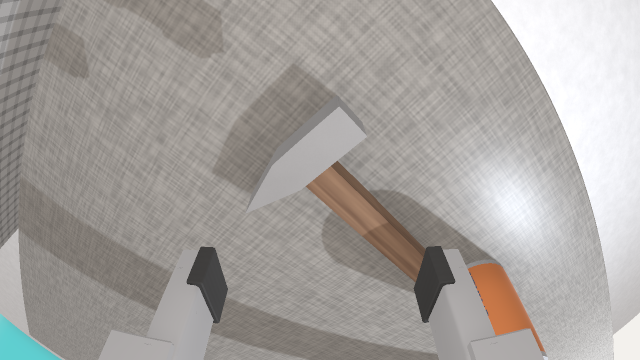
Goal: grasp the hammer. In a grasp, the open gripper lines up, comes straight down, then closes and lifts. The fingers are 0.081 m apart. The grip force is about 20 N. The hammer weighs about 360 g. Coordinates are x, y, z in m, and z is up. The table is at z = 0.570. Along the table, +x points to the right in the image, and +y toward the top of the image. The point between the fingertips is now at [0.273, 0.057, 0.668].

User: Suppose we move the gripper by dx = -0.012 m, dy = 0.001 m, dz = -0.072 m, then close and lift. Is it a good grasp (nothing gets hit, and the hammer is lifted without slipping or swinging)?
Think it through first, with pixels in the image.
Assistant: Open fingertips: [232, 178] and [368, 177]
Their height above the table: 0.026 m
Way in: clear.
Between the pads: nothing. They close 0.002 m short of it.
Answer: No.
